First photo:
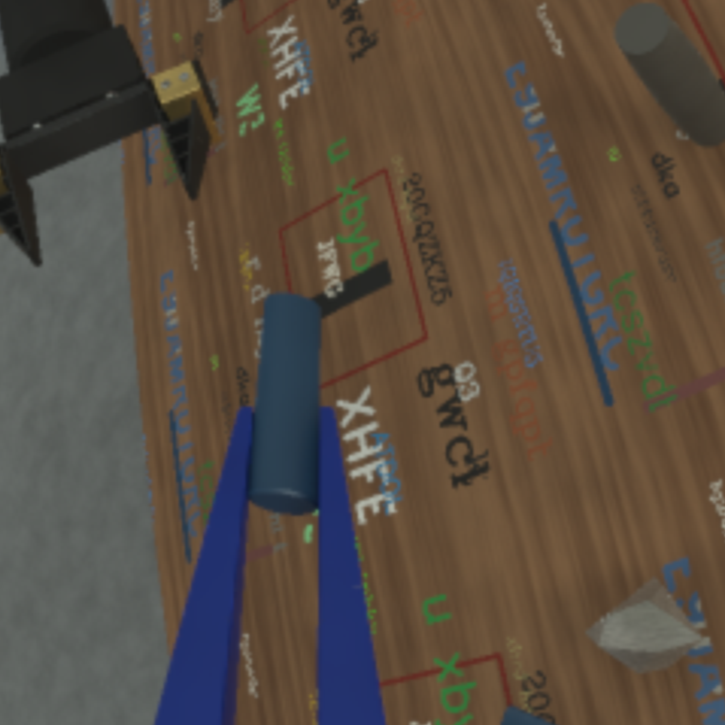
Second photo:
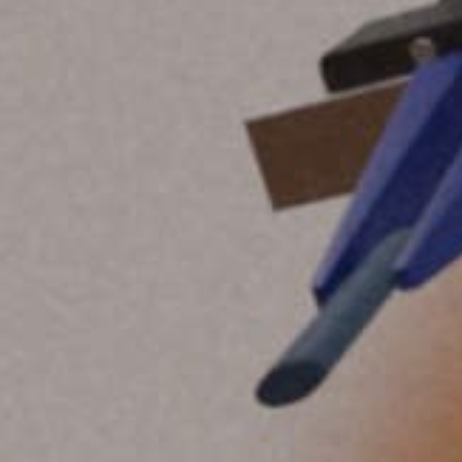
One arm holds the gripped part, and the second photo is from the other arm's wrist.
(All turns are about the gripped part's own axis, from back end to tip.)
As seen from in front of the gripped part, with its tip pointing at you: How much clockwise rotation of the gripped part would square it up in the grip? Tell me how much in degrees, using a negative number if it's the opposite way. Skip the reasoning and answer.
16

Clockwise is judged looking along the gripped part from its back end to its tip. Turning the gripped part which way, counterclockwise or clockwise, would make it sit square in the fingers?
counterclockwise
